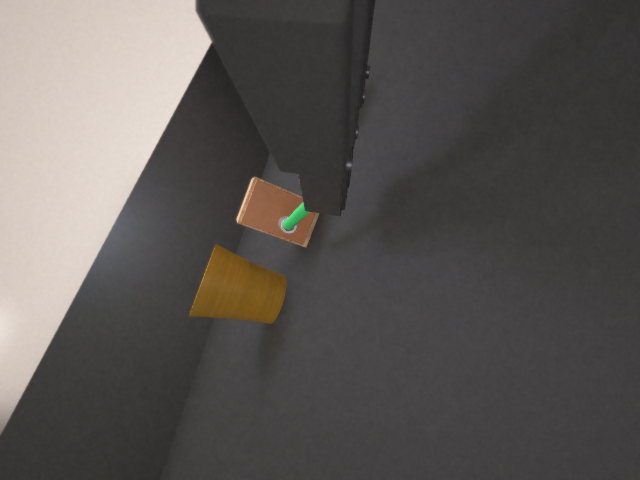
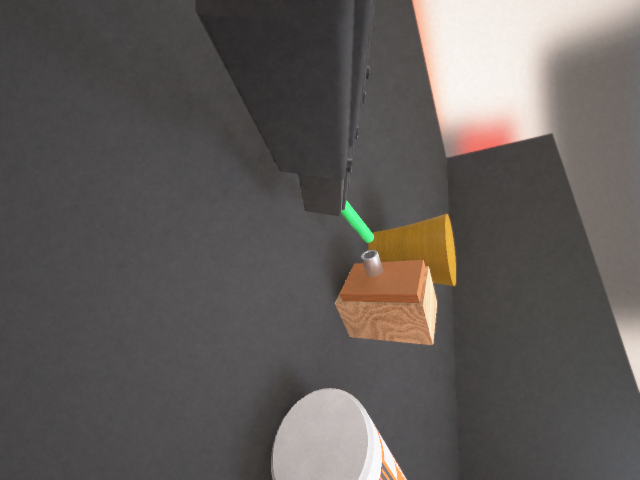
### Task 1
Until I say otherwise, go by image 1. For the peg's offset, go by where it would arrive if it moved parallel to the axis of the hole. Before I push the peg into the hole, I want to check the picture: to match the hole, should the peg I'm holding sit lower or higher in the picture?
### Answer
lower
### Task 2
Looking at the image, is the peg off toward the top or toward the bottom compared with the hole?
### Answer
It's off toward the top of the image.
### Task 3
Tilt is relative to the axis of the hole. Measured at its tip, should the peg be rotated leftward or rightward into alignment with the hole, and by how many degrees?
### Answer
Rightward, 12°
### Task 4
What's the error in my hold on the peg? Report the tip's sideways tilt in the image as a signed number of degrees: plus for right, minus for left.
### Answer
-12°
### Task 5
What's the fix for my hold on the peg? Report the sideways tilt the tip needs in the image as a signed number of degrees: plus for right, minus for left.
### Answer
12°
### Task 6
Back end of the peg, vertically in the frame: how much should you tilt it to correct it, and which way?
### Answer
26°, down
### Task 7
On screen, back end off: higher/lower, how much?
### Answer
Higher, 26°
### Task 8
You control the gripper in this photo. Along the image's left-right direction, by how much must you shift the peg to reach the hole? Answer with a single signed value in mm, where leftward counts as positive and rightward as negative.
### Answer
-3.8 mm
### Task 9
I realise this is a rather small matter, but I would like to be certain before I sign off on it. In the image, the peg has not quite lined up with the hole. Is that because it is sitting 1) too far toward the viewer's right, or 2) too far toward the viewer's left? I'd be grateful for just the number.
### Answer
2
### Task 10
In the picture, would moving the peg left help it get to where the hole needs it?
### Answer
No
